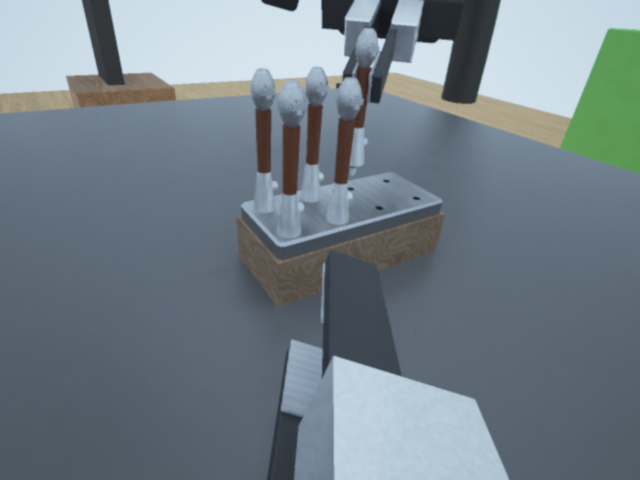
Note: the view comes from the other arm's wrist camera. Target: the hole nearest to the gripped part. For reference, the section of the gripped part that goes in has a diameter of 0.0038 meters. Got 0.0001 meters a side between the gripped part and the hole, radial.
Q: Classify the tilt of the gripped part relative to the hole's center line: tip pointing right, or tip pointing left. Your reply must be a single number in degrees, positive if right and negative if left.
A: 0.0
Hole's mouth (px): (350, 188)
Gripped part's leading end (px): (352, 175)
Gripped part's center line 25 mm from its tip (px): (357, 131)
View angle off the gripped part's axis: 67.5°
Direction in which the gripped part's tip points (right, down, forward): [-0.06, 0.84, 0.53]
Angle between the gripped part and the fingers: 73.1°
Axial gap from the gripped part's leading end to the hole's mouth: 8.5 mm
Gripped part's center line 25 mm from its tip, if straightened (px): (357, 131)
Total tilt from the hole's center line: 0.0°
